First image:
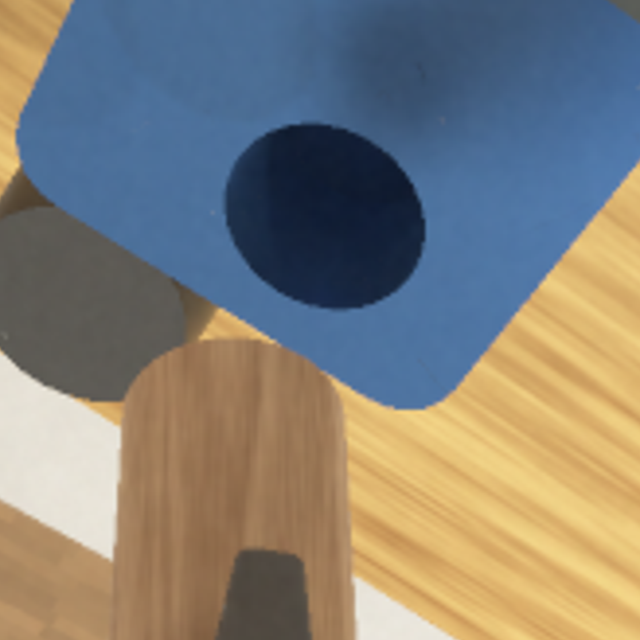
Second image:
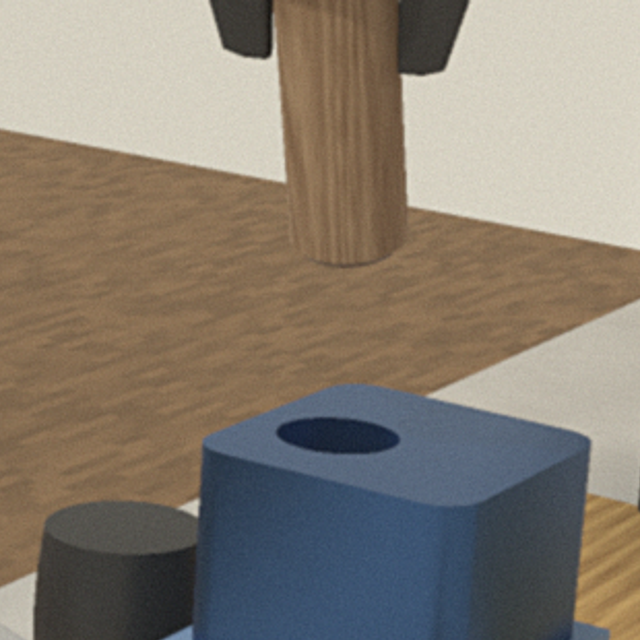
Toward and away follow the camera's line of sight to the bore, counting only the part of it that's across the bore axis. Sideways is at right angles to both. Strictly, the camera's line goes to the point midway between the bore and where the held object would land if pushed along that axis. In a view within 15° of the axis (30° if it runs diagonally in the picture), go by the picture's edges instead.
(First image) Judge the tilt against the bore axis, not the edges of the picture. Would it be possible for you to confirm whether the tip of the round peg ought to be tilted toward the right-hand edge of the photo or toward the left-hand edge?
It ought to be tilted toward the right-hand edge.
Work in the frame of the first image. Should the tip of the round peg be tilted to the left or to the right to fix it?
The tip should be tilted to the right.
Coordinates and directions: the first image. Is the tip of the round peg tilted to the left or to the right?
The tip is tilted to the left.
